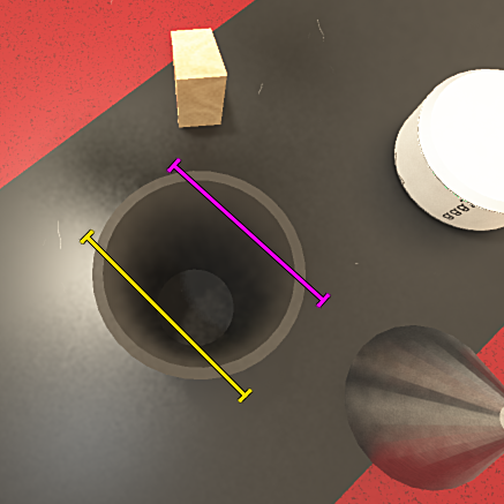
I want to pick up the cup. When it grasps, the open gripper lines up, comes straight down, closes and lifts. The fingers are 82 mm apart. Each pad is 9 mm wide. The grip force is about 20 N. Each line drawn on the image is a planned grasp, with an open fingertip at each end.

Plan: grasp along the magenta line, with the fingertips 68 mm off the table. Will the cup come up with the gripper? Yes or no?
No
